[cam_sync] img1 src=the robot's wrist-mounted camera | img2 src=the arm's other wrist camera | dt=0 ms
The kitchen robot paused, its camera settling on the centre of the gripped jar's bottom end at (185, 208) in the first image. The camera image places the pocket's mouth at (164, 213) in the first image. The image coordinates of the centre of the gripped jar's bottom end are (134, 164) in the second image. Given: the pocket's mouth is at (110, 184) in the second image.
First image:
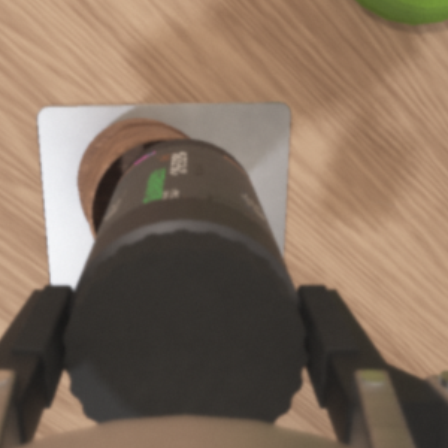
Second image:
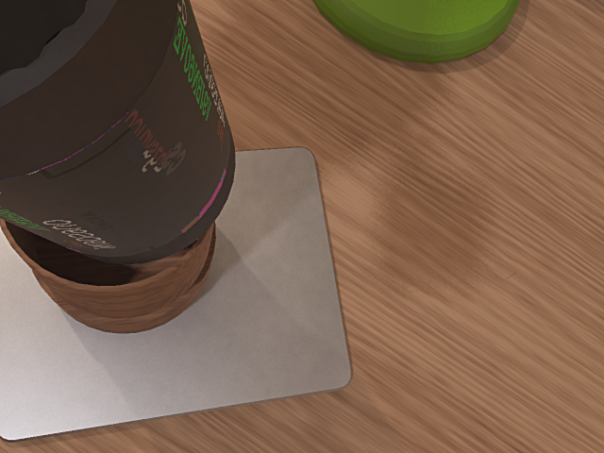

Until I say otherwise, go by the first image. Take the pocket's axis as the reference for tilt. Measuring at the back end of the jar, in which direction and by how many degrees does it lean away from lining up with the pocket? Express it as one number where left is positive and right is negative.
+12°
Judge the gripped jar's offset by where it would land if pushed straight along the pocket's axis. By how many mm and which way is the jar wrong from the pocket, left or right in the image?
8 mm right
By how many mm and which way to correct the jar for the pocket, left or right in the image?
8 mm left
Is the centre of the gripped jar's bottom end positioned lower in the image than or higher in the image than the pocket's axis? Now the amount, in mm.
higher, 3 mm
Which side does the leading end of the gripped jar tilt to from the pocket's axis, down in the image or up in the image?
up
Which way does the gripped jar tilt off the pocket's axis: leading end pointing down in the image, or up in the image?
up
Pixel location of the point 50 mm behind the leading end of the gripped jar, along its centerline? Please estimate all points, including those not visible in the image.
(185, 251)
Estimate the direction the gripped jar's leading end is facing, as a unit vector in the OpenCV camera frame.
[0.00, -0.38, 0.92]
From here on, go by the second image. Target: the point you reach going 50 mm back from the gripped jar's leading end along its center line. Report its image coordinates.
(73, 95)
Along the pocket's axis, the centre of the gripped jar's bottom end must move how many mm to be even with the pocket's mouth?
7 mm
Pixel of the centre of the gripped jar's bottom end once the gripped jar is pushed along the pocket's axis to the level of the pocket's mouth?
(135, 173)
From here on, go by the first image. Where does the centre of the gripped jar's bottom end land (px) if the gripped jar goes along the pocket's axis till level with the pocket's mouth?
(181, 205)
